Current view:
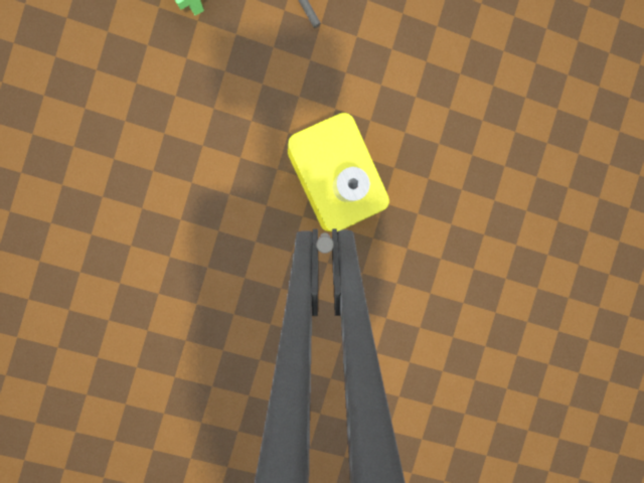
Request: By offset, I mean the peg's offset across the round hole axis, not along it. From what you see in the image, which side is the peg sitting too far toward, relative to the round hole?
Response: The left
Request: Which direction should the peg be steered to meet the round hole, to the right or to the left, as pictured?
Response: It should be steered to the right.
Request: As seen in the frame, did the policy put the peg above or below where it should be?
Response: Below
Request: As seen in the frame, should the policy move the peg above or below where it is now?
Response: Above
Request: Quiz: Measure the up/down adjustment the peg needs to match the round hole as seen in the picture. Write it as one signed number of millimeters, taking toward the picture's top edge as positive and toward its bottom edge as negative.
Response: +24.8 mm
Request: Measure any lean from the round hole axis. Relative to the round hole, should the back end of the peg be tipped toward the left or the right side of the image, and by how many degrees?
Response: Toward the right side, 6.2 degrees
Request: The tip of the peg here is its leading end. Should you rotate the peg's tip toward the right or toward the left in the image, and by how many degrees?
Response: Toward the left, 6.2°
